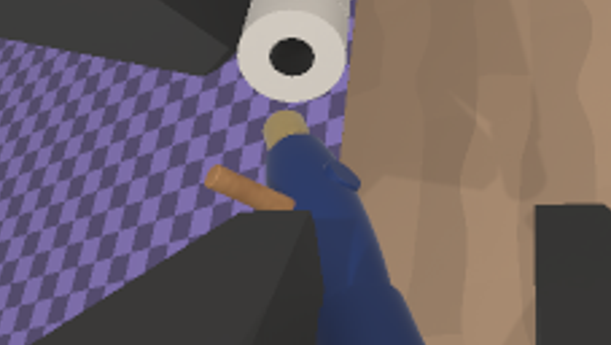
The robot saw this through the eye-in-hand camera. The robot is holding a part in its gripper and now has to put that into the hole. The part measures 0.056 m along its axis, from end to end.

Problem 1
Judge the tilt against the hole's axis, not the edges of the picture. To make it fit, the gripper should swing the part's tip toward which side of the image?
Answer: Right
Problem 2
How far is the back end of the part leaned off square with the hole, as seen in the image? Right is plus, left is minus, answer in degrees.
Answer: 16°
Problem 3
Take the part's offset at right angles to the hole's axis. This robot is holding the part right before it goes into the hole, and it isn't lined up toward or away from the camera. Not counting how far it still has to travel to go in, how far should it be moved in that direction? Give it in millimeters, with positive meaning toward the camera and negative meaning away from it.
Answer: +2.3 mm
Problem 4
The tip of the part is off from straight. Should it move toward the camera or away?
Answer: toward
